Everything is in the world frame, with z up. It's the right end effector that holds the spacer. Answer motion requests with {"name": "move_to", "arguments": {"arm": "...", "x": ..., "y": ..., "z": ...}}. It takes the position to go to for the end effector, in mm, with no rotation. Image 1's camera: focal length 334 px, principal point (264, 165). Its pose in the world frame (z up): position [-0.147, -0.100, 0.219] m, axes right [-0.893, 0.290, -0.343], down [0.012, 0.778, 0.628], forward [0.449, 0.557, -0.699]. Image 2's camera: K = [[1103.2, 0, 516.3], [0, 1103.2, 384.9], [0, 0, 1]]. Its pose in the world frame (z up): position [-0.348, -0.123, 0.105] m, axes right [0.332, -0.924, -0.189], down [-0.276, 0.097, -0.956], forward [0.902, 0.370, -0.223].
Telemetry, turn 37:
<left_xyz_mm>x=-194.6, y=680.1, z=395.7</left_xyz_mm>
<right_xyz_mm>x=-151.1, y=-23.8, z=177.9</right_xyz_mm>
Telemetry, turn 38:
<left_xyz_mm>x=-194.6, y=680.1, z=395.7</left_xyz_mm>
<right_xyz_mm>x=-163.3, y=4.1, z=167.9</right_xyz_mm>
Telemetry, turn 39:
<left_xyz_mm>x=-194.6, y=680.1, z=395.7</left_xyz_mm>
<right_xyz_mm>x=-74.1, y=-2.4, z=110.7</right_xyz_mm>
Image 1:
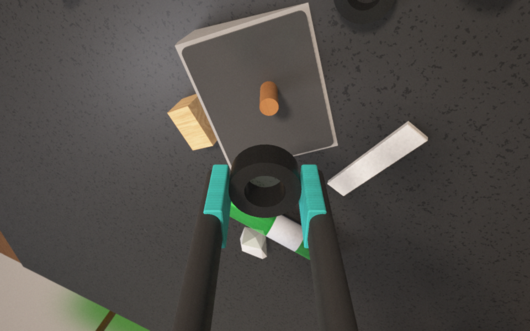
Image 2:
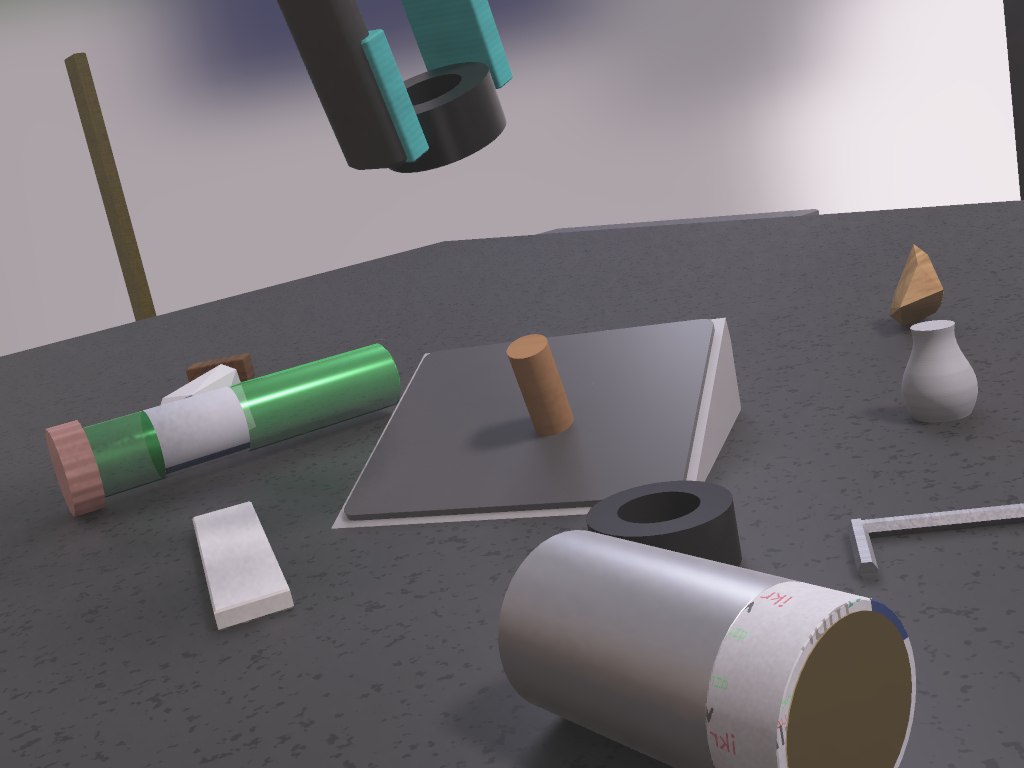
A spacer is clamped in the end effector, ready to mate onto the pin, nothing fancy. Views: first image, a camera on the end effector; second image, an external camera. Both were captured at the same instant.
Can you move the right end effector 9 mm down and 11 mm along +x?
{"name": "move_to", "arguments": {"arm": "right", "x": -63.1, "y": -2.4, "z": 101.7}}
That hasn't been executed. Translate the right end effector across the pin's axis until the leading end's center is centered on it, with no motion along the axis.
{"name": "move_to", "arguments": {"arm": "right", "x": -77.4, "y": -6.3, "z": 109.4}}
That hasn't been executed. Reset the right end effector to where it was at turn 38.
{"name": "move_to", "arguments": {"arm": "right", "x": -163.3, "y": 4.1, "z": 167.9}}
